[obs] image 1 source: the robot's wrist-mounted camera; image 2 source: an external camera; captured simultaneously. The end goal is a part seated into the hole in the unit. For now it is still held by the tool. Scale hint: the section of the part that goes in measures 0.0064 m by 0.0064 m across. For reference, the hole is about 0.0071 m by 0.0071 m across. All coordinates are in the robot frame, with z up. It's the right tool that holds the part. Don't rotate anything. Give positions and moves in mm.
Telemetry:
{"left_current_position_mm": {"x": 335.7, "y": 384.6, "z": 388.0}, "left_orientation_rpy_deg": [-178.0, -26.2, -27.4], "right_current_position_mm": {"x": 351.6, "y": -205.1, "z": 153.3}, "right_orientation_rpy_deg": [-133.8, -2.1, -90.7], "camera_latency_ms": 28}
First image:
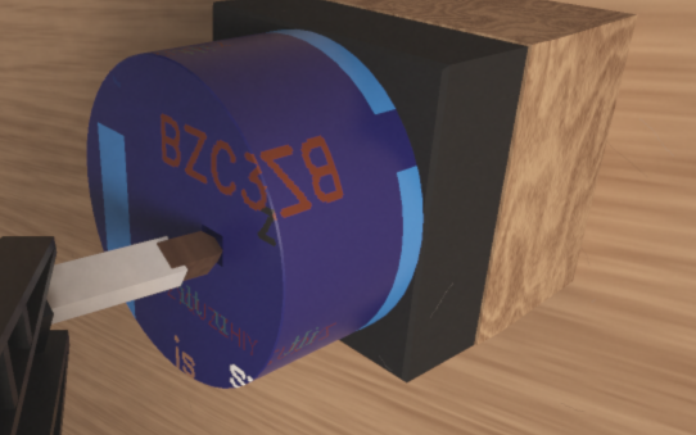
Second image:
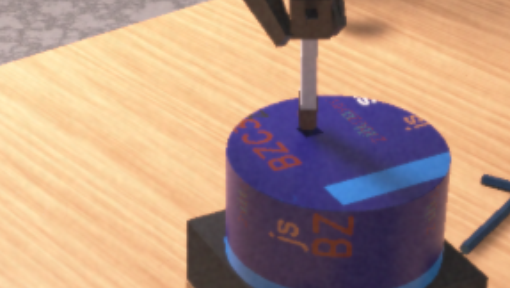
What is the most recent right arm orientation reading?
[-133.8, -2.1, -90.7]

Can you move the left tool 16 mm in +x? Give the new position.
{"x": 351.7, "y": 384.6, "z": 388.0}
